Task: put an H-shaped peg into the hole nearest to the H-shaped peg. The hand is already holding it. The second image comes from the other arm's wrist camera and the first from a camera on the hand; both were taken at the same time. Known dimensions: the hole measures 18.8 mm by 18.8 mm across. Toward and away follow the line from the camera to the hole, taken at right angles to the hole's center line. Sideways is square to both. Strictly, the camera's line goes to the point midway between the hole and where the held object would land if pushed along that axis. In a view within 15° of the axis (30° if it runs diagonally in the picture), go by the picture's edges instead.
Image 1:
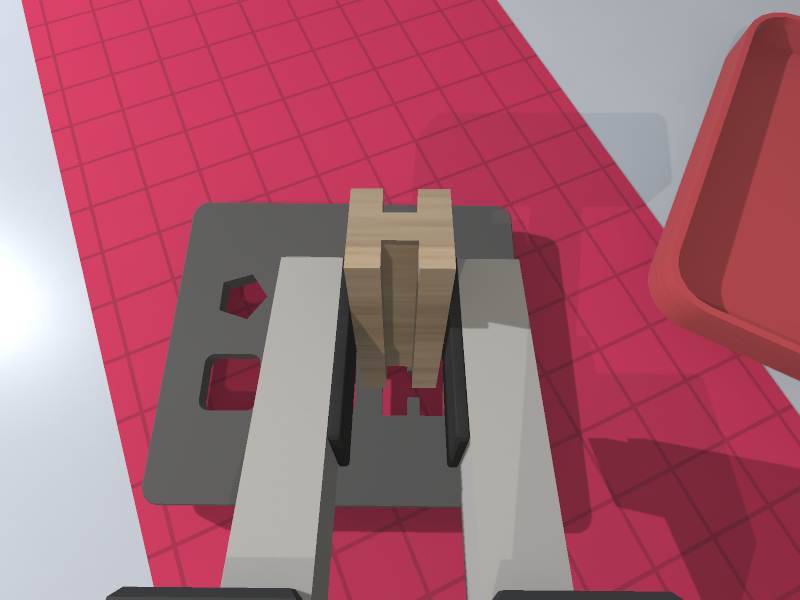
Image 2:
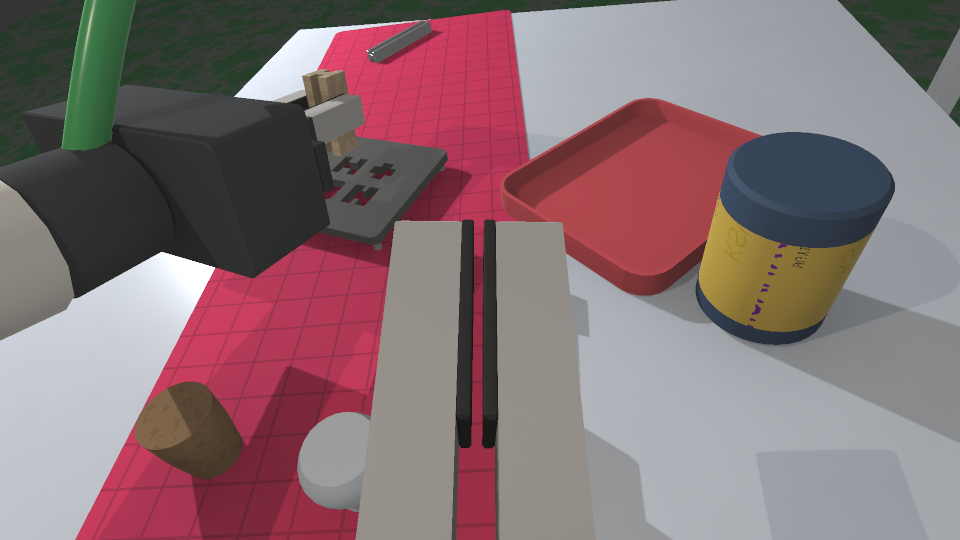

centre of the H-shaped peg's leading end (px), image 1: (399, 354)
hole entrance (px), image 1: (413, 383)
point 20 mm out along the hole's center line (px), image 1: (416, 368)
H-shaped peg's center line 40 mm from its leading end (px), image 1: (400, 245)
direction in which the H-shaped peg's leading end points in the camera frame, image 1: [0.00, 0.55, 0.84]
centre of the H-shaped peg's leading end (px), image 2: (338, 149)
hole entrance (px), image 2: (360, 194)
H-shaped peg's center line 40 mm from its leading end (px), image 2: (325, 81)
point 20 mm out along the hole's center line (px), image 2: (351, 169)
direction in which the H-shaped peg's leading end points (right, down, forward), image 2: [0.04, 0.83, 0.55]
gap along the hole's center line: 33 mm
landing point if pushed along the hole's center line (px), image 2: (354, 193)
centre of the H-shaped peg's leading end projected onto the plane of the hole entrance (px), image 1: (398, 382)
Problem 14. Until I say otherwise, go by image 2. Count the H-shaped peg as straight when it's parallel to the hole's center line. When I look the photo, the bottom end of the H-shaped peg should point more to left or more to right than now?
right
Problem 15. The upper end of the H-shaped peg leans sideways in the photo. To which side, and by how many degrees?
Right, 8°
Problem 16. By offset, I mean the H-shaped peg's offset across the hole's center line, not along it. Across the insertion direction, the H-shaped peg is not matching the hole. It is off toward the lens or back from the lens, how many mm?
Back from the lens, 3 mm.
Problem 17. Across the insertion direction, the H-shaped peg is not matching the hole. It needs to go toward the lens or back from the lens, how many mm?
Toward the lens, 3 mm.
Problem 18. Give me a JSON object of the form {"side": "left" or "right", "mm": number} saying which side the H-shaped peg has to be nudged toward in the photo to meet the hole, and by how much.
{"side": "right", "mm": 3}
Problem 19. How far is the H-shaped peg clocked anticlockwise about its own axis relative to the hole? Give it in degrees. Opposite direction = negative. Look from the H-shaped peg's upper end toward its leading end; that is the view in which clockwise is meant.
0
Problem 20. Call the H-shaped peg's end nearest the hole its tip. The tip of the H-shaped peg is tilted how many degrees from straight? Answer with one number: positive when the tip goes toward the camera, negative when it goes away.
+9°
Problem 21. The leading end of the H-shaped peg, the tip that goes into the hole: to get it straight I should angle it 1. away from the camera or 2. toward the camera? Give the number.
1
